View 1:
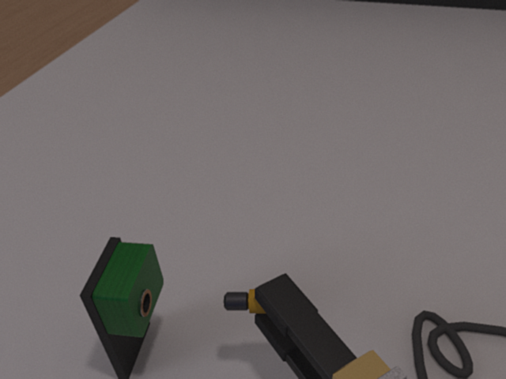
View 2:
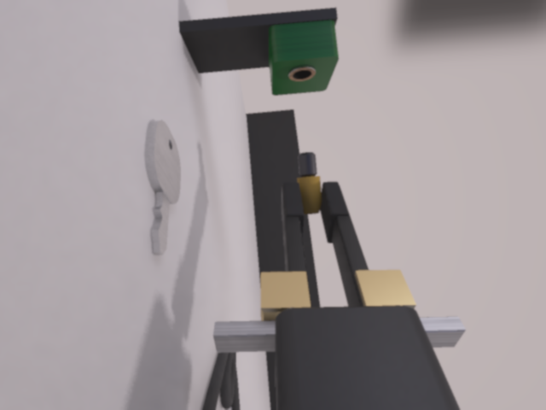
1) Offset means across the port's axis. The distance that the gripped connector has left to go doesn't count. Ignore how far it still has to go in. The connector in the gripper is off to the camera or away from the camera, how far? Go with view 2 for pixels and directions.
Away from the camera, 6.6 mm.
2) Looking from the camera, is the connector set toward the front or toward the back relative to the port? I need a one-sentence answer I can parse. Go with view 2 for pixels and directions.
It is set toward the back.
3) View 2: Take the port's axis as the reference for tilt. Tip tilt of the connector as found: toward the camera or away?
As found, the tip is tilted 7° toward the camera.
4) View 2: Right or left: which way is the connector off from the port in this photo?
It's off to the left.
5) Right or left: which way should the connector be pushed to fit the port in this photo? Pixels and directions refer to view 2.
It should be pushed to the right.
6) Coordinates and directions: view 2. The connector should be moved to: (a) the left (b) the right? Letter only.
b
